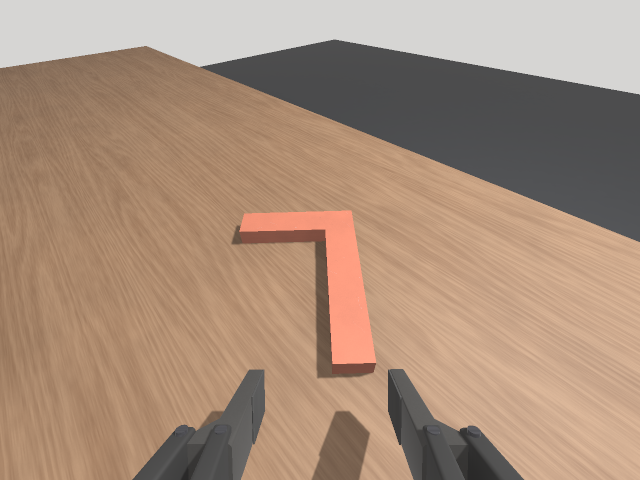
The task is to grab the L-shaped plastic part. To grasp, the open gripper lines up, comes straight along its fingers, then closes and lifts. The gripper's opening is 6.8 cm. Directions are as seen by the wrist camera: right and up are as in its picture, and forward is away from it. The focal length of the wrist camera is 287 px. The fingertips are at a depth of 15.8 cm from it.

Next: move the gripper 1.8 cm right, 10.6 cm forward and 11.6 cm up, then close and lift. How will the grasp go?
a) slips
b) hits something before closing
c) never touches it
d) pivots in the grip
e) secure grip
c

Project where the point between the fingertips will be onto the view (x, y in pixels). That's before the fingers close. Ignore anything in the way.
(342, 204)
